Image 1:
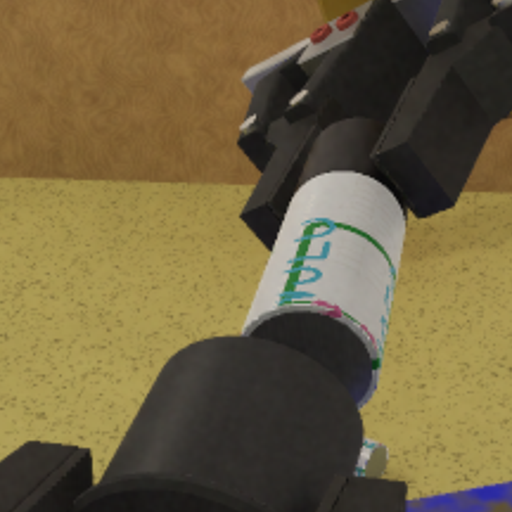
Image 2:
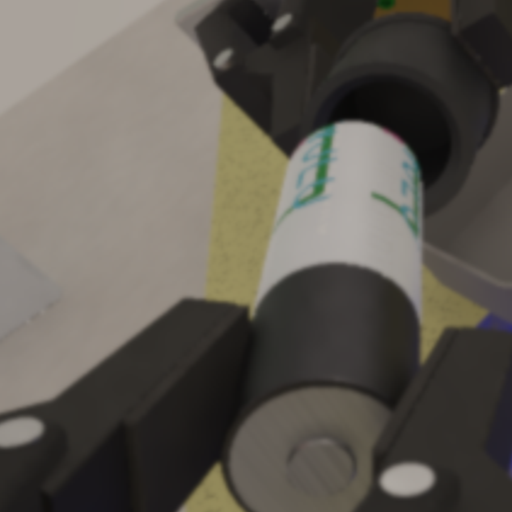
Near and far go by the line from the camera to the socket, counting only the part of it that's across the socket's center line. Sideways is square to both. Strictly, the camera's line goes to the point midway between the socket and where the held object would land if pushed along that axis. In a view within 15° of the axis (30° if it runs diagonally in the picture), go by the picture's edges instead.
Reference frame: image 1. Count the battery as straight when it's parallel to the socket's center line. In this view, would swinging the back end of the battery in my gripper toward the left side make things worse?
Yes
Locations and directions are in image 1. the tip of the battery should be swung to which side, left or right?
left
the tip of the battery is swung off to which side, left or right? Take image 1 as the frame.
right
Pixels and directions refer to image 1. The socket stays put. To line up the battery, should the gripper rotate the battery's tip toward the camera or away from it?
Rotate the tip 10° away from the camera.
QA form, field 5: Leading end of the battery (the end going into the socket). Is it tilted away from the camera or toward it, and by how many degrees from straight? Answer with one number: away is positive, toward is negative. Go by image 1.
-10°
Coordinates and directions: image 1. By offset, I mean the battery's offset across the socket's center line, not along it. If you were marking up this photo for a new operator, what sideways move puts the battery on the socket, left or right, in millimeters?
Left, 3.4 mm
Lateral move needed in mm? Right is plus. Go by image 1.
-3.4 mm
